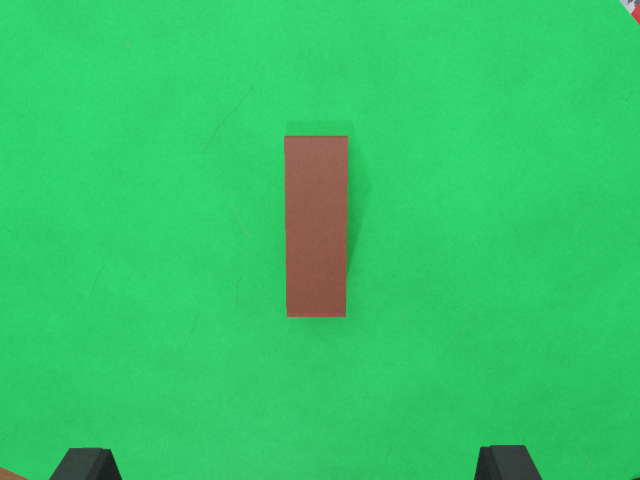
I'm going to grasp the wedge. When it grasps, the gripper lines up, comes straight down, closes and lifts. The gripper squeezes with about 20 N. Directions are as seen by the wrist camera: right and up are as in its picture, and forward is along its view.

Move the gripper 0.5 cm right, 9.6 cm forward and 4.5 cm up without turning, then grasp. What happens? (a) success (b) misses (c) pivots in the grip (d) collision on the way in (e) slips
a

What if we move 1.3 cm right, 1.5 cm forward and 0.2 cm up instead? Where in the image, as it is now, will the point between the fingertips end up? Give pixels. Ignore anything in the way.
(348, 436)

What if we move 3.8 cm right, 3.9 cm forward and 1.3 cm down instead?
(423, 448)

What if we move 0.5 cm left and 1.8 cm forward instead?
(281, 436)
